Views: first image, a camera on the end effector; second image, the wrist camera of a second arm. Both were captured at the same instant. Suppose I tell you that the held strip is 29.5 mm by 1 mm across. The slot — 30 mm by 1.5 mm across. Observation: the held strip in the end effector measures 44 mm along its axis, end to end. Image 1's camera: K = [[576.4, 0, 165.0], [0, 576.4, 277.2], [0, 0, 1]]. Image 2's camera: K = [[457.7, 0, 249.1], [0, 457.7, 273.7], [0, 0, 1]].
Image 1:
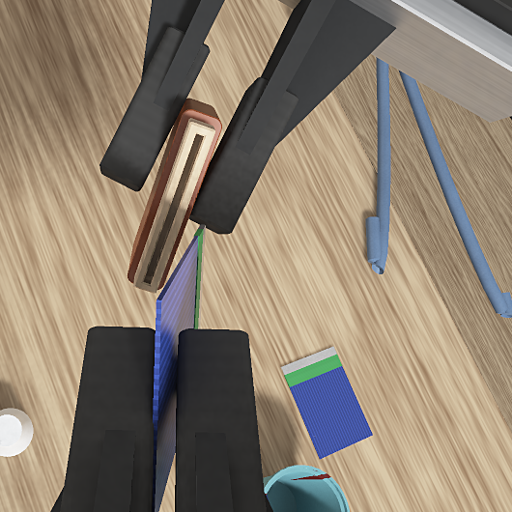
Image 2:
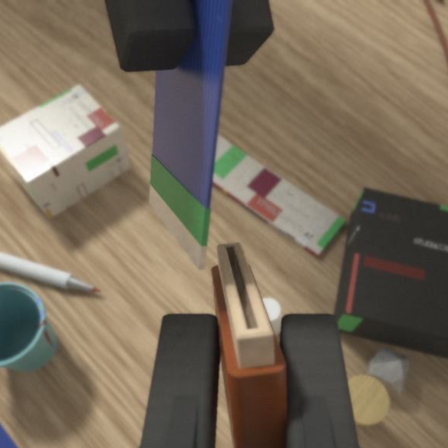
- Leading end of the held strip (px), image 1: (199, 302)
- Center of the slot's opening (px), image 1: (172, 213)
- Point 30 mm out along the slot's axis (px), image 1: (170, 277)
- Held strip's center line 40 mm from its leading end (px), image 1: (161, 403)
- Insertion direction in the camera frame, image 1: [0.02, -0.39, 0.92]
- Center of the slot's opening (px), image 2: (239, 278)
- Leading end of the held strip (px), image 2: (173, 231)
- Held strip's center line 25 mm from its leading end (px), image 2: (183, 83)
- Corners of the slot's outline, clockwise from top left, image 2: (225, 245), (233, 245), (258, 326), (247, 328)
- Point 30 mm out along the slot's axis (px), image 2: (225, 74)
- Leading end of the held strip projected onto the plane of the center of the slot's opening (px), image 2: (176, 254)
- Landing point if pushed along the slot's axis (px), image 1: (198, 292)
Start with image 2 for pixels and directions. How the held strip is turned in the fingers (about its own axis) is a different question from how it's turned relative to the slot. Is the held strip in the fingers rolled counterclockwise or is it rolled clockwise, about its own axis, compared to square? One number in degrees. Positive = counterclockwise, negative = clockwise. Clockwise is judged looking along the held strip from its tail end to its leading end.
-1
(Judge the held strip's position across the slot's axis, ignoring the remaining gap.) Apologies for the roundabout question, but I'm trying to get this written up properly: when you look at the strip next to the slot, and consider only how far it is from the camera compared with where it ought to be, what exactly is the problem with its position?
It's too far from the camera
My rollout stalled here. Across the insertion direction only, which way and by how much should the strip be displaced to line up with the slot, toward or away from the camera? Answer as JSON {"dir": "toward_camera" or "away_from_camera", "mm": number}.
{"dir": "toward_camera", "mm": 13.3}
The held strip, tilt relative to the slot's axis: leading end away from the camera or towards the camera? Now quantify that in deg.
Away, 4°
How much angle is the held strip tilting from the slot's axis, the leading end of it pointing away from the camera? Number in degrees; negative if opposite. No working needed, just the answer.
4
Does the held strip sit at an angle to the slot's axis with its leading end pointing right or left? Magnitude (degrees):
Left, 11°
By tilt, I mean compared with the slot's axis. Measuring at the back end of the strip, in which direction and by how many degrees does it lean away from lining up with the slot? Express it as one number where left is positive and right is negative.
-11°
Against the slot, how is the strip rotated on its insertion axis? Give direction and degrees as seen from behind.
Anticlockwise 18°
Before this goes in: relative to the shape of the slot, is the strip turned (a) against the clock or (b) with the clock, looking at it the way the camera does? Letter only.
a
